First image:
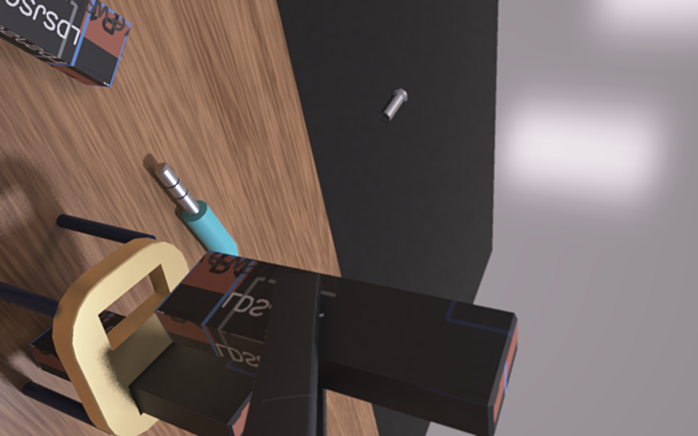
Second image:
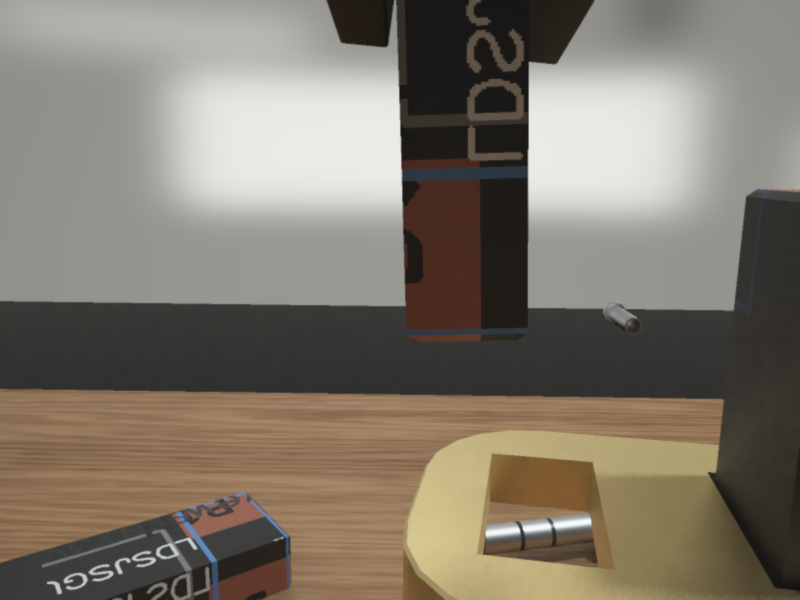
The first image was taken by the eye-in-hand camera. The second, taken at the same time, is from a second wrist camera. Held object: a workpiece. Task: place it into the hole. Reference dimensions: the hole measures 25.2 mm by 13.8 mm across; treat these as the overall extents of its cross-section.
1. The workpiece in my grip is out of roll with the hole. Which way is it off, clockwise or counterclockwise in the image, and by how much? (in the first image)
Counterclockwise, by 8°.

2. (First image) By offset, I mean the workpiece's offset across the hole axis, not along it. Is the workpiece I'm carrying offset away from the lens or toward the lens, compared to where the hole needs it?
It's offset toward the lens.

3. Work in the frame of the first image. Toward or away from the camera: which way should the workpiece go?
Away from the camera

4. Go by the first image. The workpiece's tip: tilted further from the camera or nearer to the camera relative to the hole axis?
further

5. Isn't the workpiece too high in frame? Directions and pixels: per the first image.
Yes

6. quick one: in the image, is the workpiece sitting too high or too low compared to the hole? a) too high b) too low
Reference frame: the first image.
a

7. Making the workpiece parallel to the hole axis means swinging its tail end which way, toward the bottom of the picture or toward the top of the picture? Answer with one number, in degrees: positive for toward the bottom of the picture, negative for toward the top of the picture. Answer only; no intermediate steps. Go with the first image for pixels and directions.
1

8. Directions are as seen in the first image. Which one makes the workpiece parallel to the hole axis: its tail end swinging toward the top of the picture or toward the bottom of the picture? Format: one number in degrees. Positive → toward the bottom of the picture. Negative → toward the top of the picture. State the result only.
1

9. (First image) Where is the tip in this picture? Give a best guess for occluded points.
(188, 294)

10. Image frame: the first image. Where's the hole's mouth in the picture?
(137, 305)

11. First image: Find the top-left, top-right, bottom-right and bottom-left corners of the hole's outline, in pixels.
(97, 314), (161, 263), (172, 297), (112, 350)

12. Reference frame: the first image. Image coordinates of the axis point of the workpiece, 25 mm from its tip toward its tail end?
(263, 313)

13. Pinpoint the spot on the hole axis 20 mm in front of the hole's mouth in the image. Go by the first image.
(189, 322)

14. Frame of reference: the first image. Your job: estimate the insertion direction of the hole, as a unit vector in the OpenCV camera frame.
[-0.90, -0.17, 0.41]

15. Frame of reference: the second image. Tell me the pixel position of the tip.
(462, 318)

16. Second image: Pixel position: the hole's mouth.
(542, 501)

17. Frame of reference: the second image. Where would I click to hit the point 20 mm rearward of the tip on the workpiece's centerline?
(459, 143)

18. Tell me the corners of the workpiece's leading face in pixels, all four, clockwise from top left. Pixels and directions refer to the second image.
(420, 301), (497, 299), (517, 340), (415, 342)

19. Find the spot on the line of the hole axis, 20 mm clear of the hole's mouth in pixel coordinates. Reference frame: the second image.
(551, 340)

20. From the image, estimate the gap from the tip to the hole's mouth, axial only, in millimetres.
22.0 mm

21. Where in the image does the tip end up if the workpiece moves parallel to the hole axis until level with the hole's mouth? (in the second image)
(457, 490)

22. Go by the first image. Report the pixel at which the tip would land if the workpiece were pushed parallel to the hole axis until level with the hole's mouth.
(129, 276)
